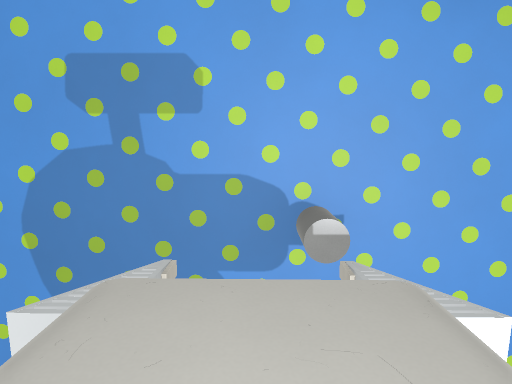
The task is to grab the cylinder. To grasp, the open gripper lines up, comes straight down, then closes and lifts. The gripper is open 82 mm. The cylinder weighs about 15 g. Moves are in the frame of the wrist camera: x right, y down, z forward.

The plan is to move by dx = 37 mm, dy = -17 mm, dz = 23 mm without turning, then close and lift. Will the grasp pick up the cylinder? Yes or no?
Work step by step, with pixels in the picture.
Open fingertips: (250, 228) and (392, 229)
Their height above the table: 20 mm
Way in: clear.
The fingers overlap it by 15 mm from their tips.
Width at the pads: 24 mm
Once gripped, the pads press on it head-on.
Weight: about 15 g
Center of mass: (320, 232), 3 mm horizontally from the middle of where it's gripped
The pads can hold that.
Answer: Yes

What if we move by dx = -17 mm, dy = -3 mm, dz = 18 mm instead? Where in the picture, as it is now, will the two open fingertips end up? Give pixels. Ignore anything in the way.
(156, 253) and (301, 254)

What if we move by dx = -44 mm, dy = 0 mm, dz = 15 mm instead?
(104, 260) and (252, 262)

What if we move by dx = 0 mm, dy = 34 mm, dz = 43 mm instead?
(194, 303) and (321, 304)

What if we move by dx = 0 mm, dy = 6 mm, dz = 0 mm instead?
(177, 279) and (339, 280)

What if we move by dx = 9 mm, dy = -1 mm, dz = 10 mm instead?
(199, 260) and (351, 261)

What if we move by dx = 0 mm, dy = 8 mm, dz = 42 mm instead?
(193, 264) and (321, 265)

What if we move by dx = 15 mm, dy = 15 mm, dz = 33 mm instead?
(215, 278) and (349, 279)
